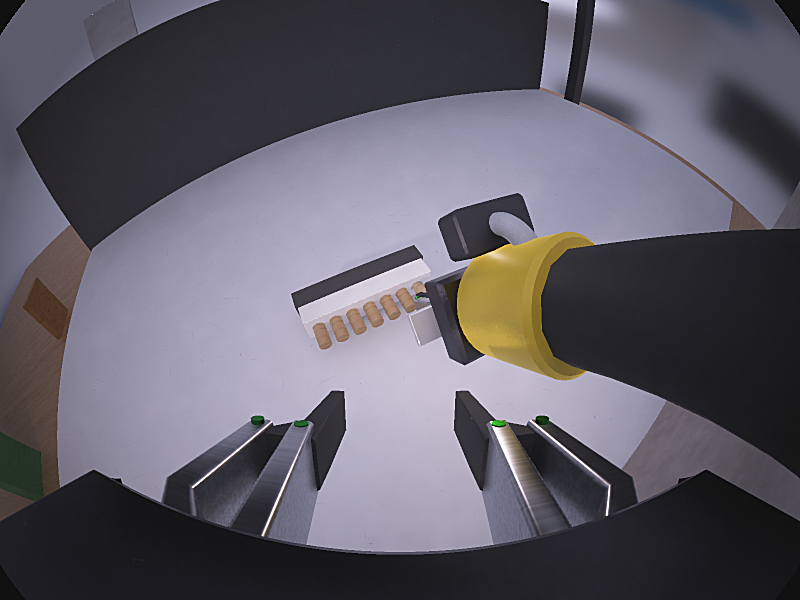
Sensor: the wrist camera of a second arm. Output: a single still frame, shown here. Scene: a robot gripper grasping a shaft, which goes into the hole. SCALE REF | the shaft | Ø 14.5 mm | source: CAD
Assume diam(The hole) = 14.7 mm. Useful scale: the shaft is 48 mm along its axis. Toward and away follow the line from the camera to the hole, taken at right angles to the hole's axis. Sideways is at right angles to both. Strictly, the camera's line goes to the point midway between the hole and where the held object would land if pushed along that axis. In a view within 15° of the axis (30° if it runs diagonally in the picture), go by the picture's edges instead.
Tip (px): x=416, y=285
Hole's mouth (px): x=416, y=285
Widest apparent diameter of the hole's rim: 13 px
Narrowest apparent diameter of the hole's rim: 7 px
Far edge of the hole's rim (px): x=418, y=288
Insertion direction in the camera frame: [-0.44, -0.70, 0.56]
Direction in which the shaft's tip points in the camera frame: [-0.55, -0.56, 0.62]
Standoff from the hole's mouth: 7.8 mm
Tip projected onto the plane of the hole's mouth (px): x=412, y=280
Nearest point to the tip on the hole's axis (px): x=419, y=290
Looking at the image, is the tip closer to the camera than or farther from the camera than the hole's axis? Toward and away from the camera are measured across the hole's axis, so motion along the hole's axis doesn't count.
Closer
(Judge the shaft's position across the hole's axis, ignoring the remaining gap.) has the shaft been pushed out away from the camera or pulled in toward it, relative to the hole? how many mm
pulled in toward the camera, 12.7 mm
